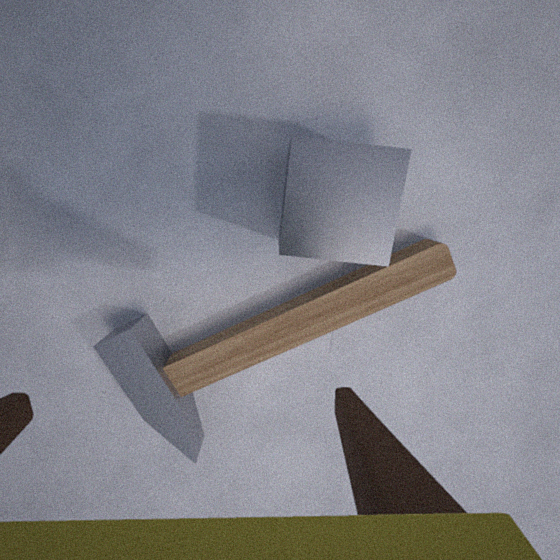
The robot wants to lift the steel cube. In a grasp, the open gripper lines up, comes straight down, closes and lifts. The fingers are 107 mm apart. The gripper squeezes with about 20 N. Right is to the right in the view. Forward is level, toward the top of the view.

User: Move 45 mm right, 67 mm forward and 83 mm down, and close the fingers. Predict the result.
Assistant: It's held firmly, and lifts cleanly.

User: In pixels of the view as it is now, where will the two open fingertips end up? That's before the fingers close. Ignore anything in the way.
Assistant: (202, 203) and (395, 200)

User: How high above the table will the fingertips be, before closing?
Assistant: 17 mm
